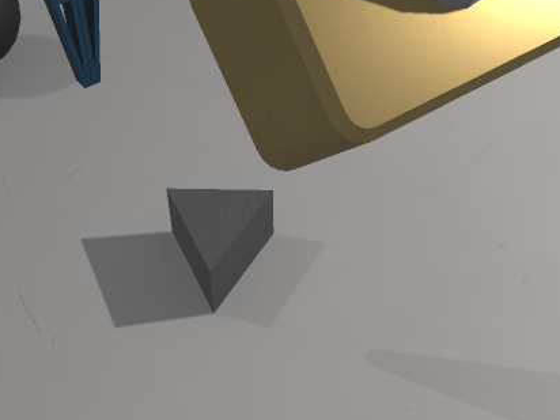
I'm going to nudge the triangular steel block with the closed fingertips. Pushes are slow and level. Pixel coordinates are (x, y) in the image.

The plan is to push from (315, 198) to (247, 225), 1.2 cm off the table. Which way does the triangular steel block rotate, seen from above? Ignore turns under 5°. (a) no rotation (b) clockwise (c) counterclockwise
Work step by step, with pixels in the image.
In the image, it goes mostly left.
The center of mass is at (218, 236).
The push's line passes through the center of mass.
Pushing left, through the center of mass, slides it with almost no turn.
Answer: a
